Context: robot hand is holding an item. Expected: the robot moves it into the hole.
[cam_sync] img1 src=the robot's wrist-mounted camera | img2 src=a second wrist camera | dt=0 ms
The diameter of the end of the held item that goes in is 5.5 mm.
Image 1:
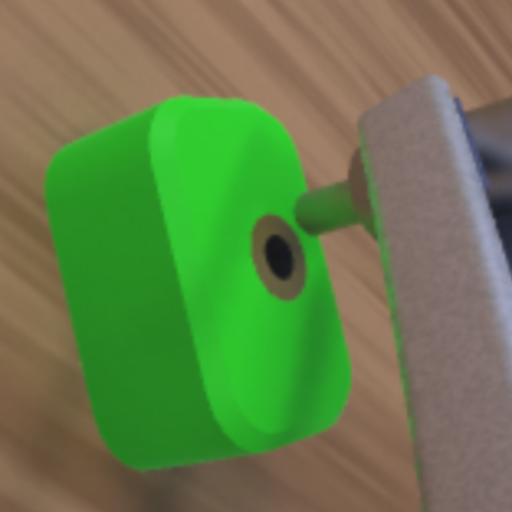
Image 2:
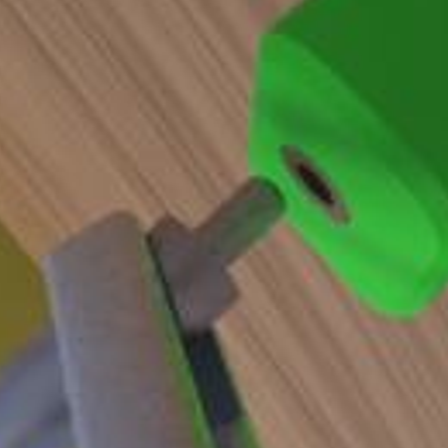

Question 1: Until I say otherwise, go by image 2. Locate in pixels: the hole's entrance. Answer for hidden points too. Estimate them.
(315, 184)

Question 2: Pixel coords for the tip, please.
(273, 190)

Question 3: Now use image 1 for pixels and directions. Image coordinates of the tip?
(303, 216)

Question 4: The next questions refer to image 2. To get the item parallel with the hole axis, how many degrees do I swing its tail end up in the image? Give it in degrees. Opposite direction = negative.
1

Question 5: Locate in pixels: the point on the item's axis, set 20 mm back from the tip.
(140, 313)

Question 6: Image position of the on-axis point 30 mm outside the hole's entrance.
(102, 372)

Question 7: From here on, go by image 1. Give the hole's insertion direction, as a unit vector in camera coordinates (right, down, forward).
[-0.74, 0.29, 0.61]

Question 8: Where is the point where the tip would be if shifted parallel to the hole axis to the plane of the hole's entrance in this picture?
(286, 221)

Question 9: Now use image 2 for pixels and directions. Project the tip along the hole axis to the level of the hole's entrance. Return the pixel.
(290, 174)

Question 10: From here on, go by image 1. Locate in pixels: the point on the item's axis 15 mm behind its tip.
(407, 185)

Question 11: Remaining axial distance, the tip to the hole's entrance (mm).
2.7 mm

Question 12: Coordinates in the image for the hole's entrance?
(279, 257)

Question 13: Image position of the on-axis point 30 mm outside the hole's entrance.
(501, 187)

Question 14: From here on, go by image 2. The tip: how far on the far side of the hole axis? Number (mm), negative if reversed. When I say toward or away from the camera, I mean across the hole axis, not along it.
4.8

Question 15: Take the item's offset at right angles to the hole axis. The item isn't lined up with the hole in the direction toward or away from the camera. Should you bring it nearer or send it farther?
Nearer

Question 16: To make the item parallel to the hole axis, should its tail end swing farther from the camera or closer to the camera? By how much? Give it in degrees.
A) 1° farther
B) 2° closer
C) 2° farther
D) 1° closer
C

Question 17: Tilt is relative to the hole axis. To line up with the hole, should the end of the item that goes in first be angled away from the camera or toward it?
toward

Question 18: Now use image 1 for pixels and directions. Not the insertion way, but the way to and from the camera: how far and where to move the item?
3.8 mm closer to the camera

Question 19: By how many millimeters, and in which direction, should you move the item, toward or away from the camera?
3.8 mm toward the camera
